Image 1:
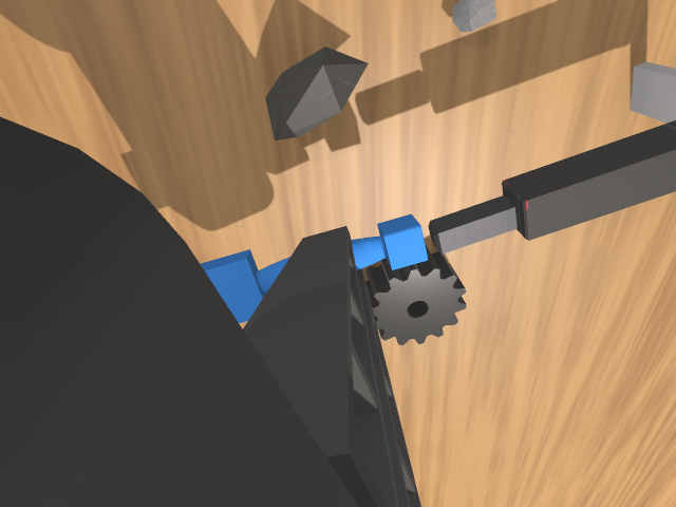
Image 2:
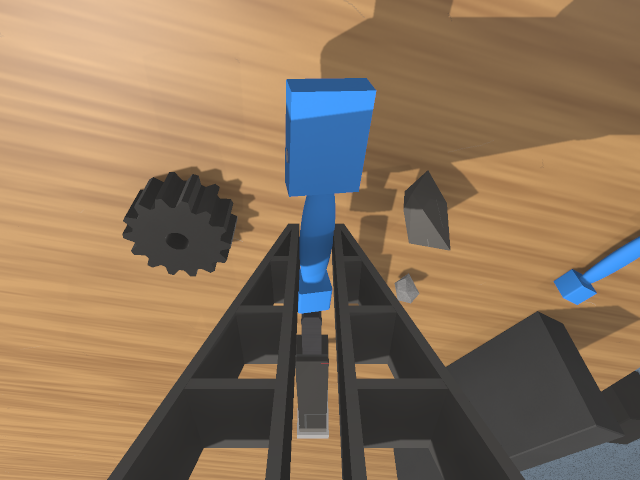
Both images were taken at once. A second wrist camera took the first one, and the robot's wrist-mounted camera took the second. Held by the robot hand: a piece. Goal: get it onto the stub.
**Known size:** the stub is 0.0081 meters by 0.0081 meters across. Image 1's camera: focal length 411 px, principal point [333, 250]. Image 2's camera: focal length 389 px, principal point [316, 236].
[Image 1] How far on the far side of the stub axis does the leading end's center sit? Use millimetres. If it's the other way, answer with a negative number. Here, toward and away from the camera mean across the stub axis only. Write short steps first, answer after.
Image 1: leading end at [419, 236], stub at [432, 238]
Image 2: leading end at [311, 299], stub at [311, 311]
Let g be the gap along the axis, d the offset away from image 1's camera, and s the offset downward in image 1
s ≈ -1.9 mm
In image 1 it looks 3.7 mm out along the axis: 0.99 g + 0.15 d = 3.7
In image 2 it looks -0.1 mm across the axis (right is positive): -0.57 d - 0.82 s = -0.1
Solving: g = 3.3 mm, d = 2.9 mm
So: 2.9
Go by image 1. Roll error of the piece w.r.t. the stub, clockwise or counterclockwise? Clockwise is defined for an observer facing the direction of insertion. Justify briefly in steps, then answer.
Across its leading end, its midline runs from [415, 218] to [423, 253]
Matched to the stub, that would run from [417, 220] to [422, 251]
So it's rolled about 12° counterclockwise
So: Counterclockwise
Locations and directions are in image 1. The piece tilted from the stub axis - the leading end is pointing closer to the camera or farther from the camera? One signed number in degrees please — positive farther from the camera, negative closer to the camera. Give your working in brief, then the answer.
If it were straight, the piece would be seen about 83° from end-on
It's seen about 81° from end-on
Its rear end leans 83 - 81 = 2° closer to the camera, so its leading end points farther from the camera
So: 2
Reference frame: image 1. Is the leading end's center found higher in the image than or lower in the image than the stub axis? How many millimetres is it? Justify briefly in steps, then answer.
Leading end at [419, 236], stub at [432, 238]
Gap along the axis ≈ 3.2 mm
Pushed straight on, it lands at [429, 233]
Its miss has a component of 6.1 px up in the image
Scale that way ≈ 3.11 px/mm
Offset = 6.1 / 3.11 = 2.0 mm
So: Higher, 2.0 mm
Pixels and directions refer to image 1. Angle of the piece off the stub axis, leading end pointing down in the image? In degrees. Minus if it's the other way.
3
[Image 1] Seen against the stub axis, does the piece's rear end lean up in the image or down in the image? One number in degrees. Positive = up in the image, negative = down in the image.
3
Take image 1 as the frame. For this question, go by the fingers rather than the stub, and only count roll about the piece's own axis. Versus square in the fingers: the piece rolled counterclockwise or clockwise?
Counterclockwise
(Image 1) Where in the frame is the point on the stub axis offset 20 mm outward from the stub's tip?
[373, 258]
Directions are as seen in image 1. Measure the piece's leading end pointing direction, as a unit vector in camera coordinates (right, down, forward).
[0.96, -0.28, -0.04]
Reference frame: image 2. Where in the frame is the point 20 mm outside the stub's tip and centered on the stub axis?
[311, 278]
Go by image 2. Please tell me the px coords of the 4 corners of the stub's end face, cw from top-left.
[304, 305], [318, 305], [318, 317], [304, 317]
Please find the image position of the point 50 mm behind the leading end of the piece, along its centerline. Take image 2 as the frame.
[320, 199]
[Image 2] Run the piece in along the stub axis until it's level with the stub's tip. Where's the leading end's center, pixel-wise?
[311, 304]
